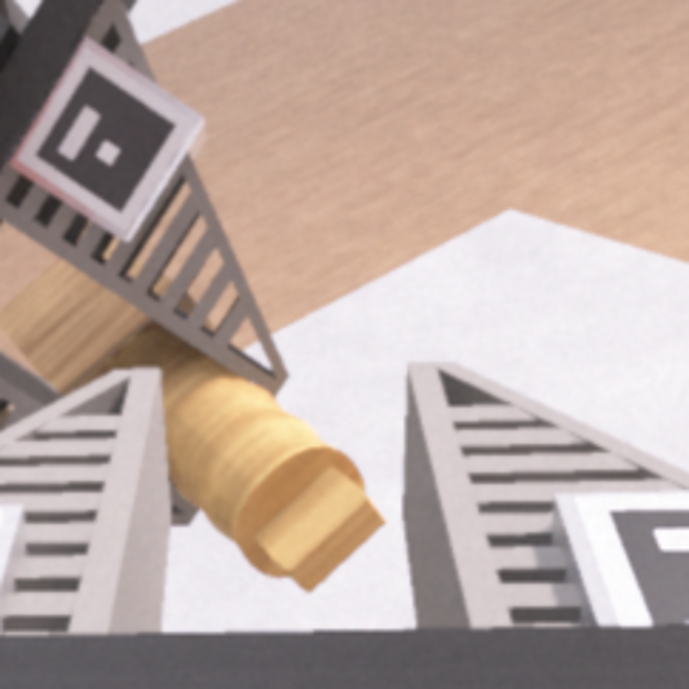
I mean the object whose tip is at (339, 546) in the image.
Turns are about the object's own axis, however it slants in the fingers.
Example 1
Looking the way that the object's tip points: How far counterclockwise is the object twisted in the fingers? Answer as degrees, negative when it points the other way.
17.2
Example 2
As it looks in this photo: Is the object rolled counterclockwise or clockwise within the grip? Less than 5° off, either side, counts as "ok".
Clockwise
